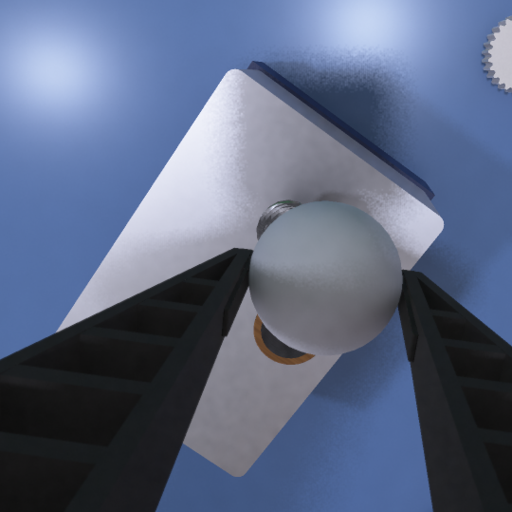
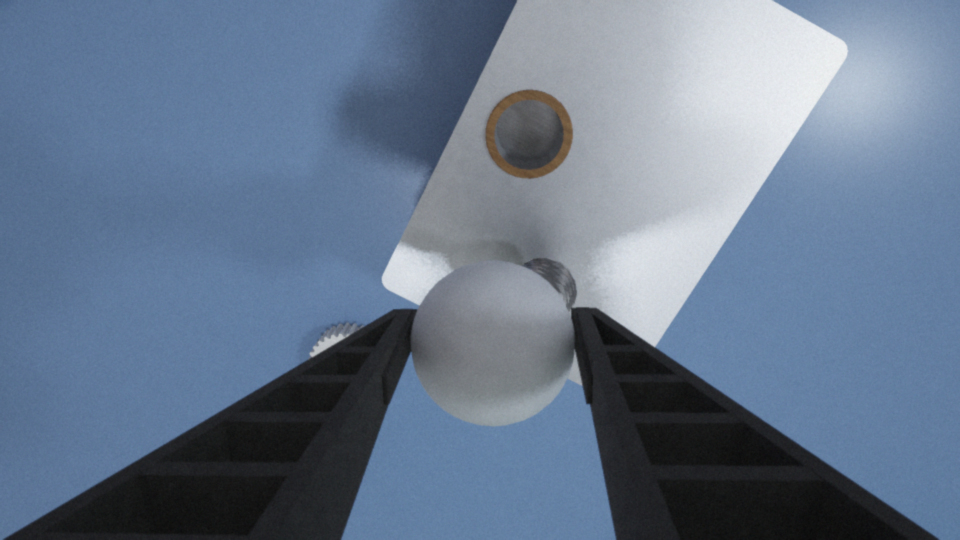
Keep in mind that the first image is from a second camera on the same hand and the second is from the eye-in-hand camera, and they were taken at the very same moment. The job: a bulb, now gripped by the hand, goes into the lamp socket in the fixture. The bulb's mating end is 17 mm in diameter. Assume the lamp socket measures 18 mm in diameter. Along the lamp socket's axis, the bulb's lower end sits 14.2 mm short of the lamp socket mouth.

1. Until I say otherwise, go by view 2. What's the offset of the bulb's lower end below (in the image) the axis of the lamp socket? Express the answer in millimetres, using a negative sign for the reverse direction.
36.8

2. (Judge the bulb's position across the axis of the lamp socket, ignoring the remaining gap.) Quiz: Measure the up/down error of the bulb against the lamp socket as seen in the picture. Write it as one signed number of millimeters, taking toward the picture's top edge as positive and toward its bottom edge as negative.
-36.8 mm

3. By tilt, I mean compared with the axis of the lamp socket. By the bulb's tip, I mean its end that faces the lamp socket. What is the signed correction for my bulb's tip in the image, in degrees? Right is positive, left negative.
-19°

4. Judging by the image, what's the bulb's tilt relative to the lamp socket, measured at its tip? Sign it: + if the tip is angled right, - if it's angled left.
19°

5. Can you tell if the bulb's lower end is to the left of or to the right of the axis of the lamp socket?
Right

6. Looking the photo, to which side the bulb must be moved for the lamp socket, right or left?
Left

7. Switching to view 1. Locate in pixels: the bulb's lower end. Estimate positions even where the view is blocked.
(285, 228)

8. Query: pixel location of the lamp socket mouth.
(289, 332)

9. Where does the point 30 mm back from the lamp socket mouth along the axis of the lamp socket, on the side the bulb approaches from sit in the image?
(279, 378)

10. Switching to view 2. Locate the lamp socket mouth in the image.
(529, 135)

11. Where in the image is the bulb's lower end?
(546, 287)

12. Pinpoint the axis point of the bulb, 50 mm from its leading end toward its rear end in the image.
(467, 367)

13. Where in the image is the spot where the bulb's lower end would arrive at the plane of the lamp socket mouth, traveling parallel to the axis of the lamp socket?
(544, 270)

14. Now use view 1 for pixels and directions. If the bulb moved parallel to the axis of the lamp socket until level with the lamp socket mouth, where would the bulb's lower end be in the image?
(290, 216)
